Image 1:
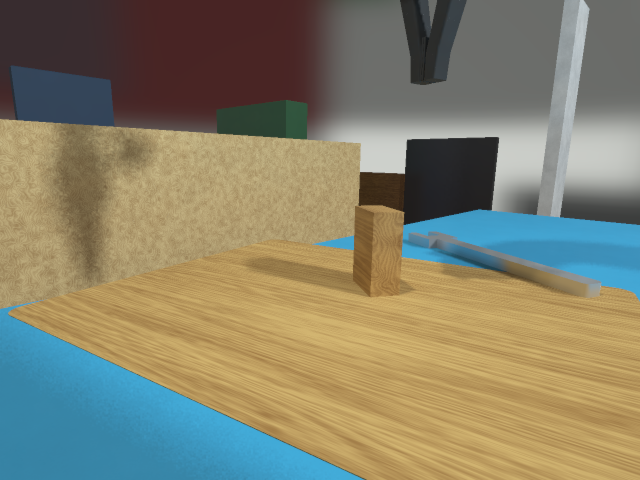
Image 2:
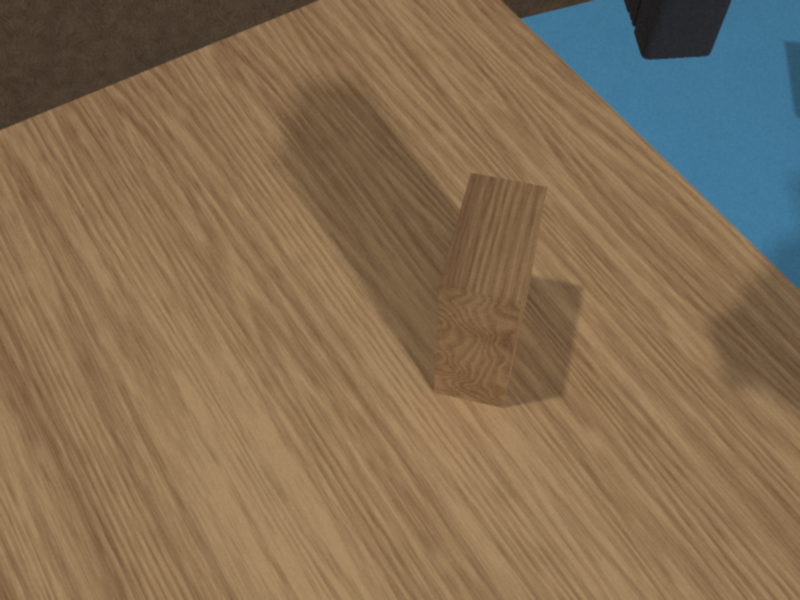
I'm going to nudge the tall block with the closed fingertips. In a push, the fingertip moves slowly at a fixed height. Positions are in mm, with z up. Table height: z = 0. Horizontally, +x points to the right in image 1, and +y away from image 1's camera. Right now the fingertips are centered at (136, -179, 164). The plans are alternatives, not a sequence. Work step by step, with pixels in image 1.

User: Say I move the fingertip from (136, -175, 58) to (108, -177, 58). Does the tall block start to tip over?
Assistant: Center of mass: (376, 248)
Path: (417, 219) to (383, 219)
The push is 58 mm up, and the edge of the base is 13 mm past the center of mass.
Tipping takes table friction over about 0.2, and most tables have more.
Answer: Yes

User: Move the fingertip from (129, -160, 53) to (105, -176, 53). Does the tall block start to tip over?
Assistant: Center of mass: (376, 248)
Path: (405, 222) to (379, 225)
The push is 53 mm up, and the edge of the base is 14 mm past the center of mass.
Tipping takes table friction over about 0.3, and most tables have more.
Answer: Yes

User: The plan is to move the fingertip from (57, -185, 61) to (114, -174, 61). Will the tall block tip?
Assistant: Center of mass: (376, 248)
Path: (321, 216) to (391, 216)
The push is 61 mm up, and the edge of the base is 12 mm past the center of mass.
Tipping takes table friction over about 0.2, and most tables have more.
Answer: Yes

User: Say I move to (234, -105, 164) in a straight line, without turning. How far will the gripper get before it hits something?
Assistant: Path of the gripper's tip: (428, 81) to (510, 98)
Height above the table: 164 mm to 164 mm
Nothing is in the way.
Answer: All the way

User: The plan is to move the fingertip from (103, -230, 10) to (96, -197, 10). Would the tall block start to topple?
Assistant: Center of mass: (376, 248)
Path: (386, 298) to (370, 283)
The push is 10 mm up, and the edge of the base is 24 mm past the center of mass.
Tipping takes table friction over about 2.4, and most tables have less.
Answer: No.
